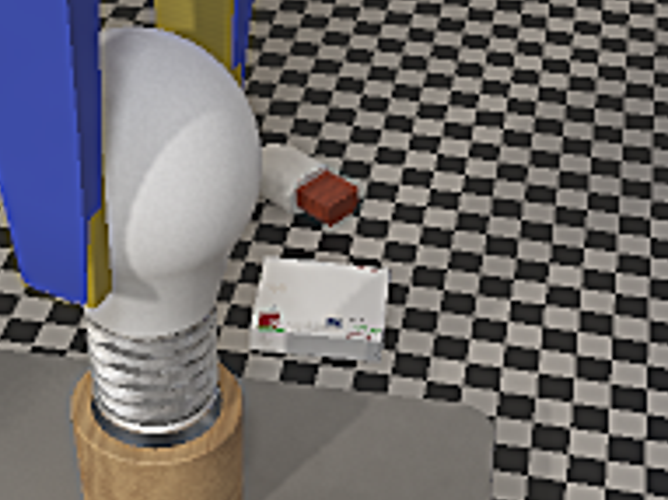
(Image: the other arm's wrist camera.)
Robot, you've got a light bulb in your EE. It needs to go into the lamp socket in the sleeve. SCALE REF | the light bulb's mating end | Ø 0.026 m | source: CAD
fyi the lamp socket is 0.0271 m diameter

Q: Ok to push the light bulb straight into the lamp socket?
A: Yes. It's lined up and straight, so push it straight in.
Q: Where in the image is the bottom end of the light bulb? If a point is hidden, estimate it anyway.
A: (156, 393)
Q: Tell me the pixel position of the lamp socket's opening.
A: (157, 401)
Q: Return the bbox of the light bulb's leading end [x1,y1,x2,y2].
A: [98, 355, 213, 434]
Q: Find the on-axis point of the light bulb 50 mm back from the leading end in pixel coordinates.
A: (140, 179)
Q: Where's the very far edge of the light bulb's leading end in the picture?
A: (153, 355)
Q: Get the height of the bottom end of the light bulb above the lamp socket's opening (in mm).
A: 2.2 mm
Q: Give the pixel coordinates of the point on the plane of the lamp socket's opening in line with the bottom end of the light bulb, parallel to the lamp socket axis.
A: (156, 401)
